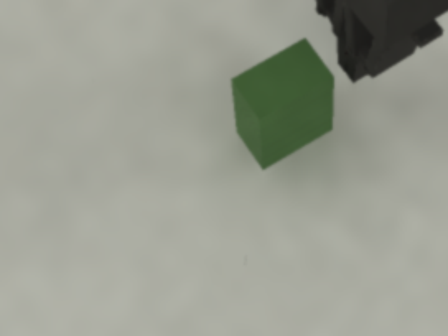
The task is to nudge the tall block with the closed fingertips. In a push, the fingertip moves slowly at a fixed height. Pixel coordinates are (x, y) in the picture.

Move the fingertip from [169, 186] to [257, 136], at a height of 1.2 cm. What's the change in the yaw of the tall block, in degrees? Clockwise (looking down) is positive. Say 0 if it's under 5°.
0
